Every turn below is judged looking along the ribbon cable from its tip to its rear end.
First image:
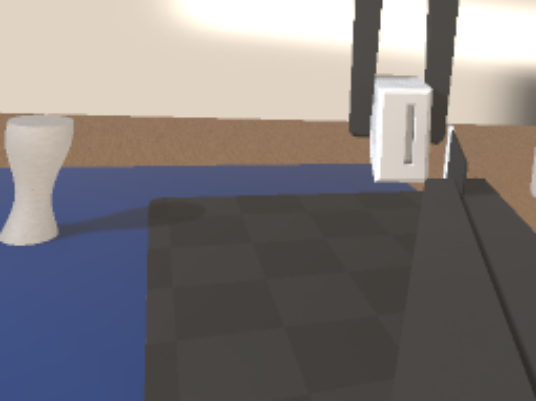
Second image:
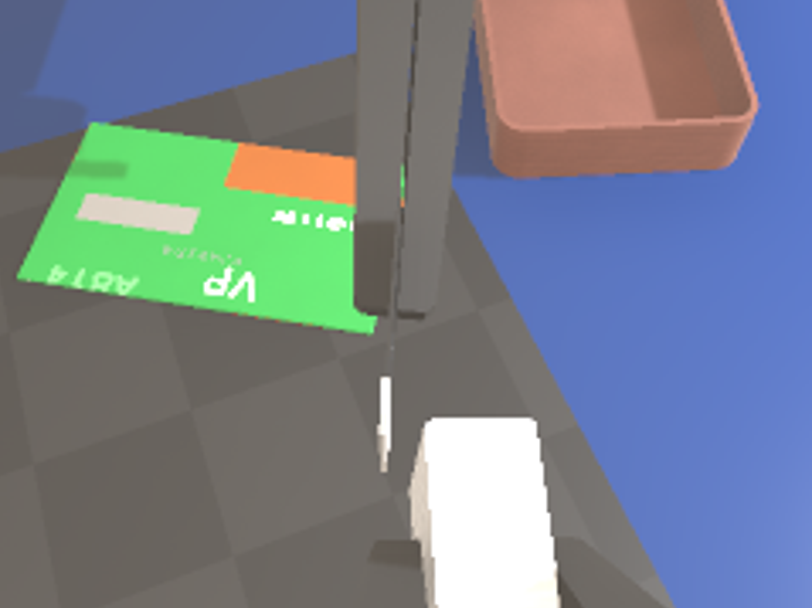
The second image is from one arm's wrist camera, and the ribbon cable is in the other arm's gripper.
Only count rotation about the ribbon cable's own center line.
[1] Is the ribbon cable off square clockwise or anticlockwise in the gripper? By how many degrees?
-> 6° anticlockwise
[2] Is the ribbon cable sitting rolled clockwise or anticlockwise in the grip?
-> anticlockwise
